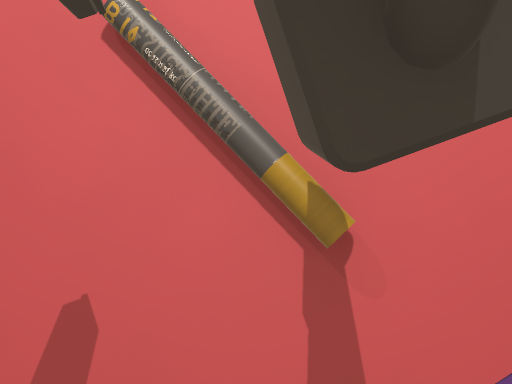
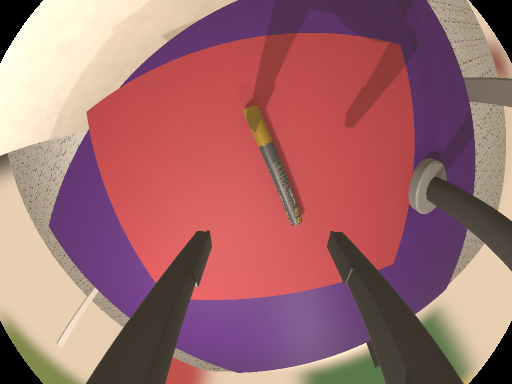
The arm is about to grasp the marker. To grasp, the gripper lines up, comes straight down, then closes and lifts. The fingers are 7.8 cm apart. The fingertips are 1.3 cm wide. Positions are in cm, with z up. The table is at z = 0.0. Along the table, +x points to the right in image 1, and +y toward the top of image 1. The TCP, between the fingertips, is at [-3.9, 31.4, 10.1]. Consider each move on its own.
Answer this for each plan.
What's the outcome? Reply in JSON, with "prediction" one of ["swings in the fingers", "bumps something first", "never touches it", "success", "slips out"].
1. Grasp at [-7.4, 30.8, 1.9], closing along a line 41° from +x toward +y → {"prediction": "never touches it"}
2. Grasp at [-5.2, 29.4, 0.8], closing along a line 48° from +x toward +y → {"prediction": "success"}
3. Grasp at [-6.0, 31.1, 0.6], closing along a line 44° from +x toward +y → {"prediction": "success"}
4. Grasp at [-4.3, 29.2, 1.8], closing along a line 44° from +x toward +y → {"prediction": "never touches it"}
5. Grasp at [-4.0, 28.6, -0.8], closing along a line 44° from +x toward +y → {"prediction": "bumps something first"}
